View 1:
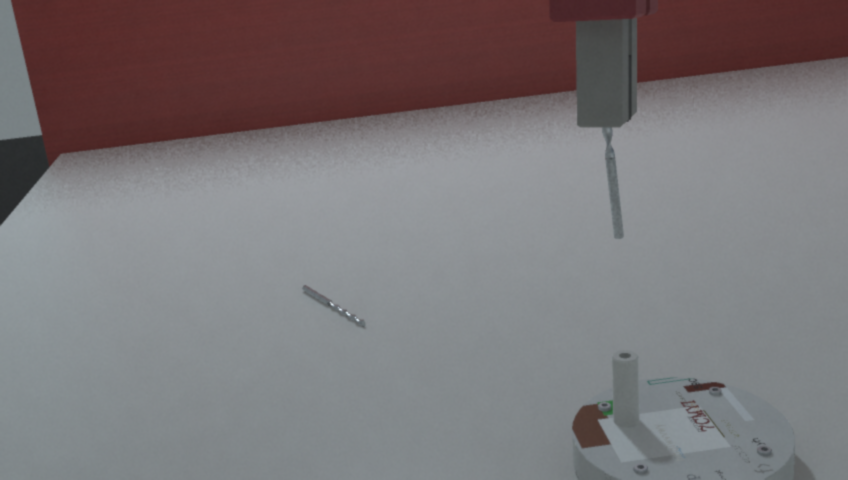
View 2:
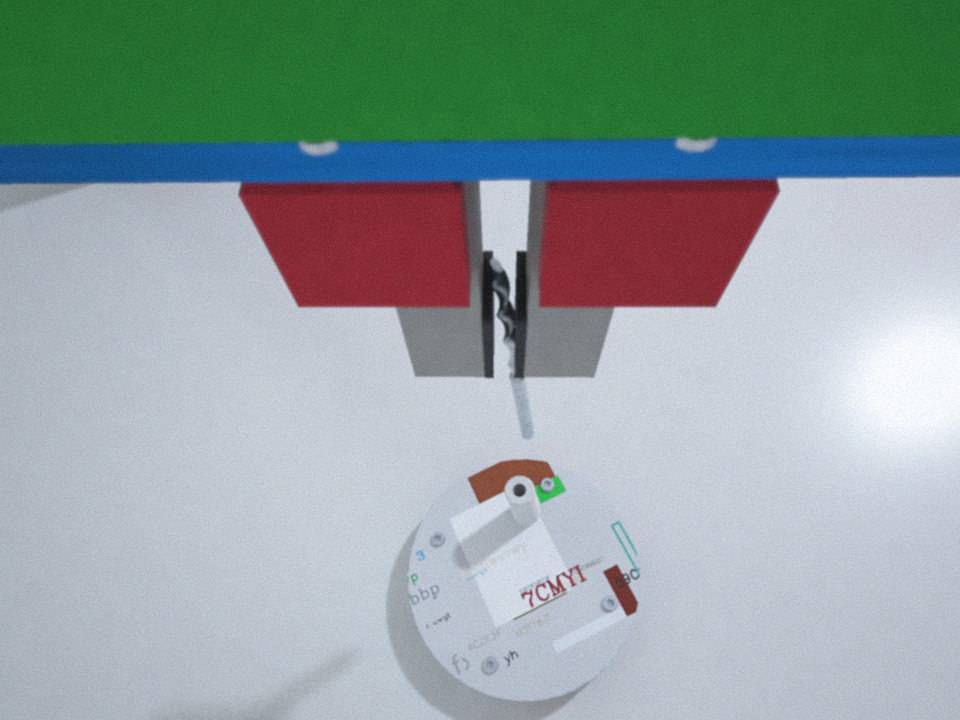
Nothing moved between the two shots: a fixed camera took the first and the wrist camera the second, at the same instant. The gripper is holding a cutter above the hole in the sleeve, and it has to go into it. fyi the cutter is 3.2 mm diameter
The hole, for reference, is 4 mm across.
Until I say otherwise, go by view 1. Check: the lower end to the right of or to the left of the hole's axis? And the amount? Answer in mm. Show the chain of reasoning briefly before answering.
Lower end at [619, 237], hole at [624, 355]
Gap along the axis ≈ 39.7 mm
Pushed straight in, it lands at [621, 347]
Its miss has a component of 3.1 px to the left
Scale that way ≈ 3.04 px/mm
Offset = 3.1 / 3.04 = 1.0 mm
Final answer: 1.0 mm left
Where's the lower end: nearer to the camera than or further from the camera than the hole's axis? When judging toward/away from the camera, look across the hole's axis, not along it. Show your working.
View 1: lower end at [619, 237], hole at [624, 355]
View 2: lower end at [528, 434], hole at [519, 490]
Let g be the gap along the axis, d the offset away from view 1's camera, and s the offset to the right in view 1
s ≈ -1.0 mm
In view 1 it looks 38.0 mm out along the axis: 0.89 g + 0.46 d = 38.0
In view 2 it looks 6.1 mm across the axis (right is positive): 0.99 d - 0.16 s = 6.1
Solving: g = 39.6 mm, d = 6.0 mm
Final answer: Further
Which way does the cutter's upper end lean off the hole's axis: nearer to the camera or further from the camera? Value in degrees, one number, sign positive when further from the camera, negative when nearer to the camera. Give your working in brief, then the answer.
Lower end at [619, 237]
30 mm back along its center line: [609, 148]
If it were straight, that would be at [617, 148]
The difference has a component of 0.4 px further from the camera
At about 0.85 px/mm, that's 0.4 / 0.85 = 0.5 mm
Its upper end leans asin(0.5 / 30) = 1° that way, so its lower end points nearer to the camera
Final answer: 1
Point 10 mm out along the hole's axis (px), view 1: [624, 328]
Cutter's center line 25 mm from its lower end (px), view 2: [518, 380]
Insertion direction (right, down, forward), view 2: [0.15, 0.46, 0.88]
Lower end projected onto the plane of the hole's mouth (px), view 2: [539, 483]
